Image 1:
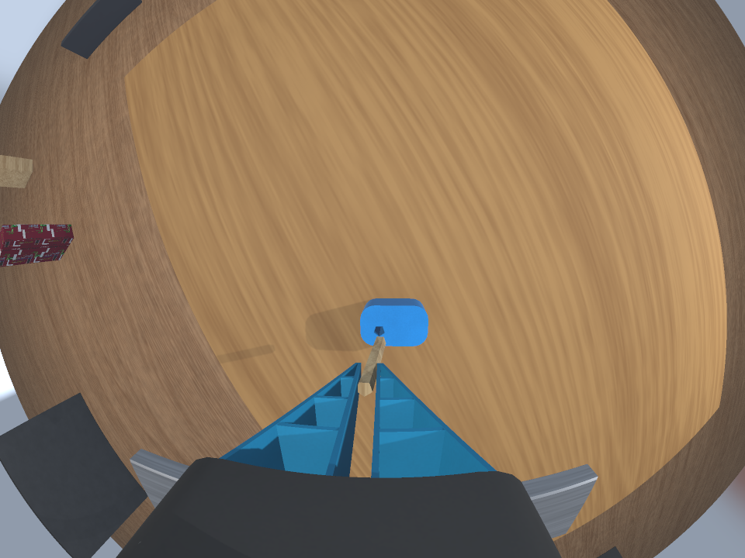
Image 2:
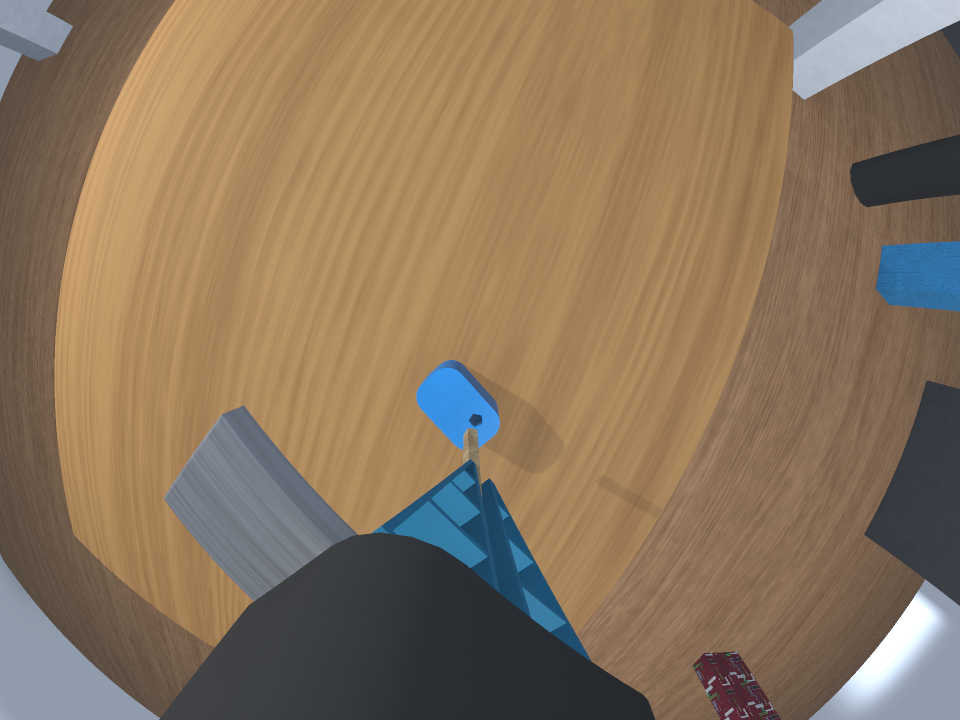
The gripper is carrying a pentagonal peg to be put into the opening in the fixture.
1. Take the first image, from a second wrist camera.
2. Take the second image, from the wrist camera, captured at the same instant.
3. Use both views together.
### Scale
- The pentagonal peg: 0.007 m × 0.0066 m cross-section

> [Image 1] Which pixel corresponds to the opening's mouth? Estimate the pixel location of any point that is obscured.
(379, 331)
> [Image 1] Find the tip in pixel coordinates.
(380, 341)
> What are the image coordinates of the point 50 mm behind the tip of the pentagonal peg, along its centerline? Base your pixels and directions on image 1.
(368, 376)
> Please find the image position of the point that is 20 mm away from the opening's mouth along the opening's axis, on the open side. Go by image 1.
(377, 340)
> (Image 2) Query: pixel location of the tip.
(471, 434)
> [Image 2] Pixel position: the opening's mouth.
(476, 420)
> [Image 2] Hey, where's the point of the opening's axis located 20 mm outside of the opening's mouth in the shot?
(475, 432)
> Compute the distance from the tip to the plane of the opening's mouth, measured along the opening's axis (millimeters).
24 mm
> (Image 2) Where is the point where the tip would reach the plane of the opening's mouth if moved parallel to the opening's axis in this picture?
(472, 418)
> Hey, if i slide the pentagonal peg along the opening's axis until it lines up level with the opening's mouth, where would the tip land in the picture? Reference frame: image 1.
(381, 329)
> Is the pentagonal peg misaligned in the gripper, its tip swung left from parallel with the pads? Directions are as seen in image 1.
No
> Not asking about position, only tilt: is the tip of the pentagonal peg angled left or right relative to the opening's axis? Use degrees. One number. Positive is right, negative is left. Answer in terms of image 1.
3.4
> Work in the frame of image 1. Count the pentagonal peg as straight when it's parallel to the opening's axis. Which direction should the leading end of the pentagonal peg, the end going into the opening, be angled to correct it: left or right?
left
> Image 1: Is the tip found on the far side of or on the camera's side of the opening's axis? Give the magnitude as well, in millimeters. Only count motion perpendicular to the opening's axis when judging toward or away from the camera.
Camera's side, 1 mm
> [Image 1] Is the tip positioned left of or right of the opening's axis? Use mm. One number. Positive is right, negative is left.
2
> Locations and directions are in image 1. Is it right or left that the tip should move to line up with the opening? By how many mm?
Left, 2 mm
